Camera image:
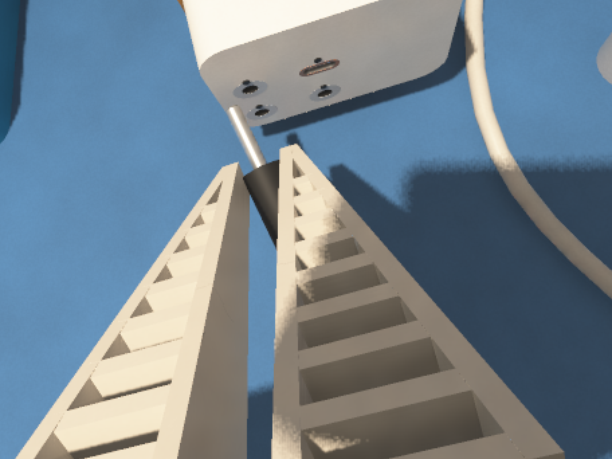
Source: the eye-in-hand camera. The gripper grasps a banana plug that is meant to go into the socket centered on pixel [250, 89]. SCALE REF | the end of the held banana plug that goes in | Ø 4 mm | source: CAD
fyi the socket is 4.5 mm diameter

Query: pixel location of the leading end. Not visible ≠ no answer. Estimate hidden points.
[231, 107]

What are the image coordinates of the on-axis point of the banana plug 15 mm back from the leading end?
[256, 158]

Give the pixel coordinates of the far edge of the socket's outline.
[250, 93]

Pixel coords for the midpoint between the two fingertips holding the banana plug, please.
[264, 169]

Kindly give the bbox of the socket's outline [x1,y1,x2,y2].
[241, 85, 258, 93]

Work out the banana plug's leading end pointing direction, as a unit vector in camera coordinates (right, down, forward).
[-0.43, -0.90, 0.11]

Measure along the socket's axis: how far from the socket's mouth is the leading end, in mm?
5.5 mm

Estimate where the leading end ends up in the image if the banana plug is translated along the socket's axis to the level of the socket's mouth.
[227, 88]

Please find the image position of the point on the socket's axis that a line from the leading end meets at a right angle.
[254, 107]

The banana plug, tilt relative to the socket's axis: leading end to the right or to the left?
left

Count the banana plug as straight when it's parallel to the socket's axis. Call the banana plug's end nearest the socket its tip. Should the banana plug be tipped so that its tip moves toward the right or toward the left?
Its tip should move toward the right.

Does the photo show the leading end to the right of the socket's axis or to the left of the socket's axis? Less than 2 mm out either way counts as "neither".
left

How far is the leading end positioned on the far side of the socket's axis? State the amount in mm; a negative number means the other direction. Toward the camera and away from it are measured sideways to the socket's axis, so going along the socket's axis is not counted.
-3.9

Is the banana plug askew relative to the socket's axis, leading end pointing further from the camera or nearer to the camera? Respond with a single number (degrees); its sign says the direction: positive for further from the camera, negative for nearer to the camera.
-10

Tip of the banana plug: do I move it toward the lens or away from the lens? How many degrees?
Away from the lens, 10°
